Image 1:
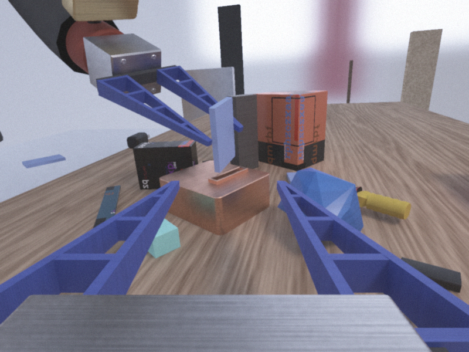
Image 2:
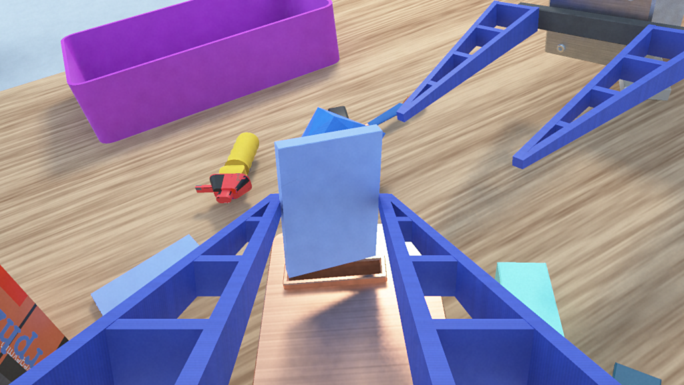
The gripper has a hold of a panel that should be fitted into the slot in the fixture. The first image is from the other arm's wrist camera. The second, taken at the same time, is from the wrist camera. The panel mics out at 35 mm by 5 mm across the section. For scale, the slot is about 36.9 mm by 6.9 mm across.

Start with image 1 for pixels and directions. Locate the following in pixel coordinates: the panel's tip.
[225, 163]
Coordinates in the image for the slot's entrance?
[228, 172]
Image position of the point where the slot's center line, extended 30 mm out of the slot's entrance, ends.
[226, 140]
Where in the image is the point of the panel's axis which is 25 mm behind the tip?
[223, 137]
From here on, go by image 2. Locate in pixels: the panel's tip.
[331, 262]
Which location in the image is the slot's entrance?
[334, 269]
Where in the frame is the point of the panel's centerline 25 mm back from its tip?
[330, 211]
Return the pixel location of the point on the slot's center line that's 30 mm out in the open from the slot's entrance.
[323, 216]
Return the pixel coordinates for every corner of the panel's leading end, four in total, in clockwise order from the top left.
[285, 269], [370, 248], [375, 256], [289, 278]
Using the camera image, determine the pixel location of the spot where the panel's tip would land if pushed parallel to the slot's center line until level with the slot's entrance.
[334, 276]
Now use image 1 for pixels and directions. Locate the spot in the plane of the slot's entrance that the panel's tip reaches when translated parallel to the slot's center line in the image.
[226, 172]
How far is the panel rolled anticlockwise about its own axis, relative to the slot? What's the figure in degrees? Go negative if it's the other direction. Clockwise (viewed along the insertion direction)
+20
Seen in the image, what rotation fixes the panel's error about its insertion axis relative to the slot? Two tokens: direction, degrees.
clockwise 20
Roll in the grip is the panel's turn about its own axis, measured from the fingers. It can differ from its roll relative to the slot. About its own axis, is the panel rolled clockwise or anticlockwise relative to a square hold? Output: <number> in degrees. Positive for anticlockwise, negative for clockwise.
+20
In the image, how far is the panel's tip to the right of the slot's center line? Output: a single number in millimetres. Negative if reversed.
-2.4
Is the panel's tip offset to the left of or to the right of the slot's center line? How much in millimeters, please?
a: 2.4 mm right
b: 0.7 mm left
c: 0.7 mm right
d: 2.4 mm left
d
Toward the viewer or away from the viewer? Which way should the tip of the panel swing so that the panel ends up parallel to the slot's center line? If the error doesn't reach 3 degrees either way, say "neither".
Toward
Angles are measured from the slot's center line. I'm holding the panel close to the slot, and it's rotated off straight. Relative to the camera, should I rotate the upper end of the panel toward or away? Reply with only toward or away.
away
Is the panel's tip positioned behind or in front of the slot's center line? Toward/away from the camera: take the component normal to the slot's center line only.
Behind
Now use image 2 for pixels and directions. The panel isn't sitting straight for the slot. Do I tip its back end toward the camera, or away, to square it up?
Toward
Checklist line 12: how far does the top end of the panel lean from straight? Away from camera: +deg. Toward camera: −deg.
5°
